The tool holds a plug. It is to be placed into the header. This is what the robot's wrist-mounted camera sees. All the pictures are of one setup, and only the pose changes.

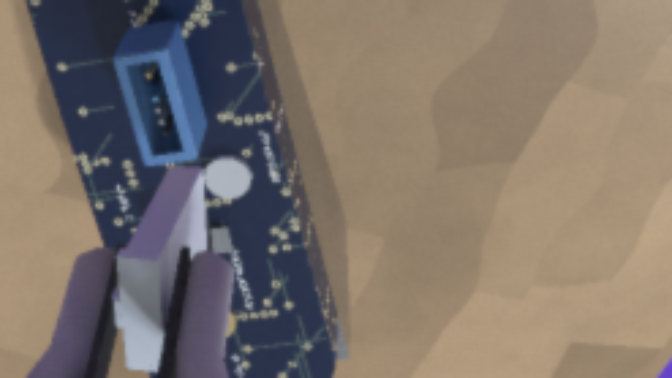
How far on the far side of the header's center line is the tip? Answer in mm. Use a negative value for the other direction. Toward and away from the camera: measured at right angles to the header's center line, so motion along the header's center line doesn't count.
2.4

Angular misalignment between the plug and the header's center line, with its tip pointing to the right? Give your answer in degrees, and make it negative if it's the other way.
5
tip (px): [189, 213]
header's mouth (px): [155, 109]

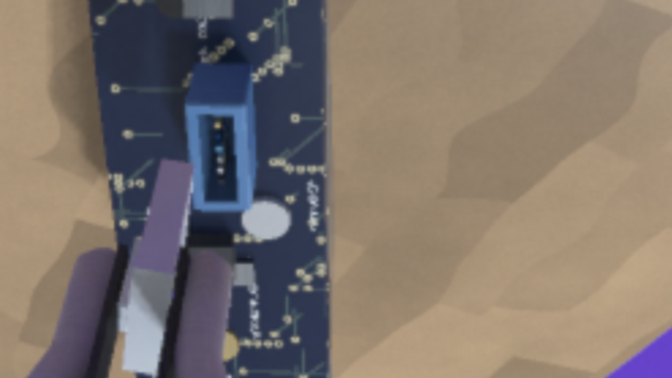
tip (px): [173, 205]
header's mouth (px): [218, 159]

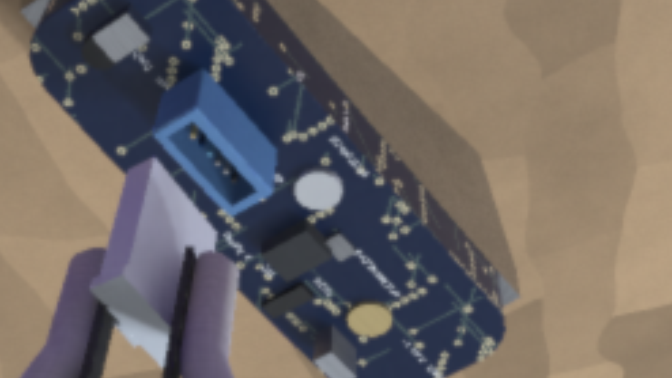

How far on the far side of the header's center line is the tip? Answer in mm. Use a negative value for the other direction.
-4.5

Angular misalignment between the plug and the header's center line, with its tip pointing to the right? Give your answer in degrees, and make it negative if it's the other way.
0
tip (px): [173, 200]
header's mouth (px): [212, 164]

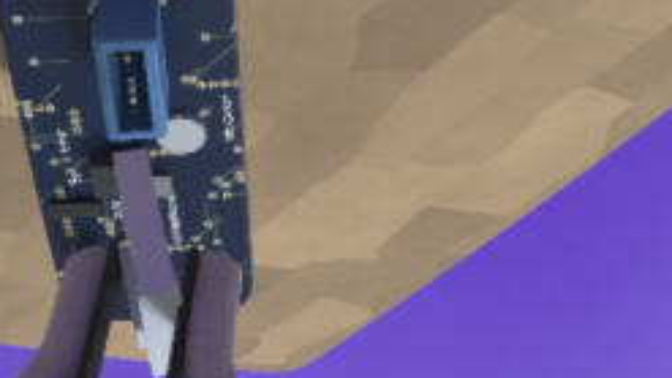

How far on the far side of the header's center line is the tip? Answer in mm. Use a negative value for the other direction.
6.8

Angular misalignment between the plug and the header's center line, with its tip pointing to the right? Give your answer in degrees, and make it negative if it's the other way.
-10
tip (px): [135, 188]
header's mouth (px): [130, 92]

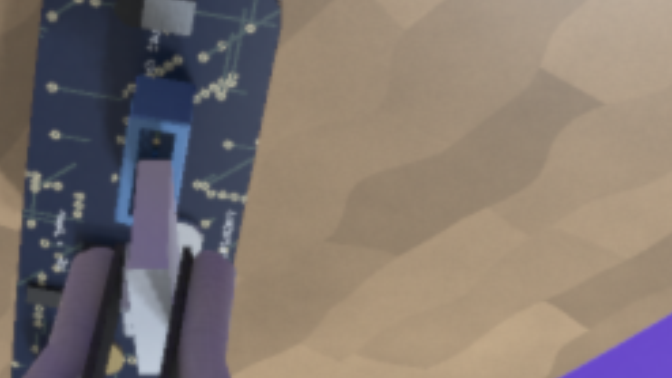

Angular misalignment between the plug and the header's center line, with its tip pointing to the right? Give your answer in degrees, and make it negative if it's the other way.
-3
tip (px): [159, 205]
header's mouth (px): [151, 175]

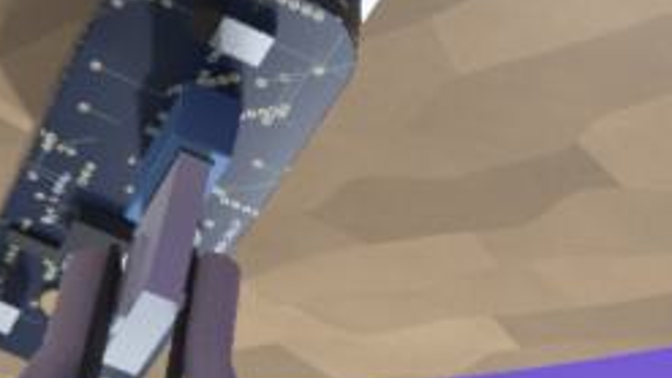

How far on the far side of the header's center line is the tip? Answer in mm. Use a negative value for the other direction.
0.0

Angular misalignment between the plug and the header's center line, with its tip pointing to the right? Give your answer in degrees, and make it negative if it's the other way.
0
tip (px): [176, 190]
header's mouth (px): [176, 189]

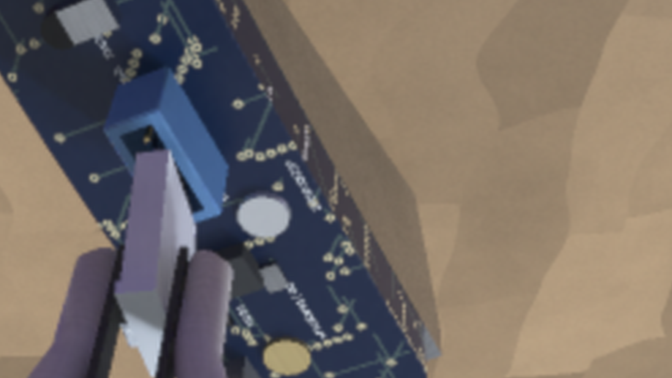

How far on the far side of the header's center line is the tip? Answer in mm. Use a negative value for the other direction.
1.3

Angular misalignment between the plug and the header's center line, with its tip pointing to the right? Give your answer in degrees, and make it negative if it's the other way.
-5
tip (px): [167, 189]
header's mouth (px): [162, 173]

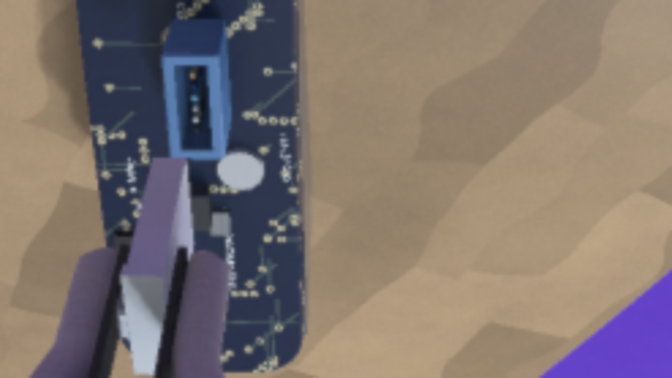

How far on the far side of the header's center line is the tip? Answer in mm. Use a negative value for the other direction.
0.0

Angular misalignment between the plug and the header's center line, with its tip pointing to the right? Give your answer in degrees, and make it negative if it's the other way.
0
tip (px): [174, 200]
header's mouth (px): [193, 108]
